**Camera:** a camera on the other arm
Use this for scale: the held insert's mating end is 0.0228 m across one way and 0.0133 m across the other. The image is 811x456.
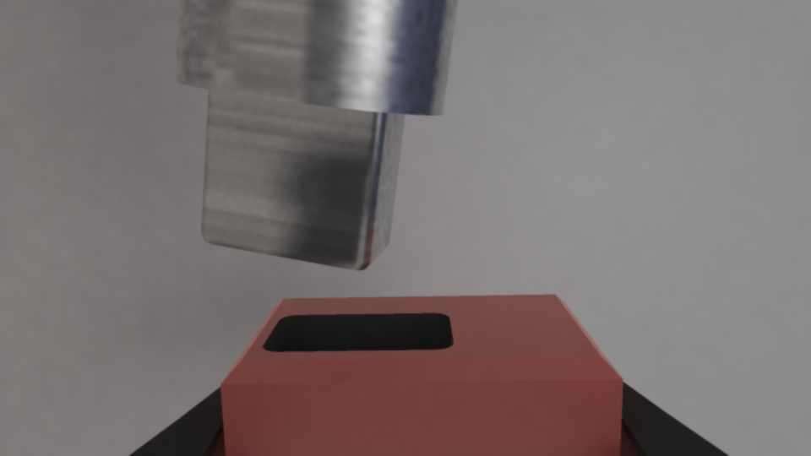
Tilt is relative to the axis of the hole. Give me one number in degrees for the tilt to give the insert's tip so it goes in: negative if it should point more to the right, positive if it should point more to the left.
-8°
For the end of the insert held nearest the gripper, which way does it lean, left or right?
right
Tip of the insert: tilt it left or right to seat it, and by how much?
Right by 8°
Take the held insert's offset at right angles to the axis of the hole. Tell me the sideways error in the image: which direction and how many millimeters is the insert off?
Left, 8.0 mm
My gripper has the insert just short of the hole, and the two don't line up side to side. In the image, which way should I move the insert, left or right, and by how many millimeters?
Right, 8.0 mm
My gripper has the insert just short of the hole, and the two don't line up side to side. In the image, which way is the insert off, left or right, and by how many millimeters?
Left, 8.0 mm
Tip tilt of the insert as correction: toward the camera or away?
As correction, the tip should be tilted 4° toward the camera.
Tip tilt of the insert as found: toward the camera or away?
As found, the tip is tilted 4° away from the camera.
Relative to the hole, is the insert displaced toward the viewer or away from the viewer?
Away from the viewer
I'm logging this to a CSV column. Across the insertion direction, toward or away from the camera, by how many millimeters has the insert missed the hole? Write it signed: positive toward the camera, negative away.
-1.8
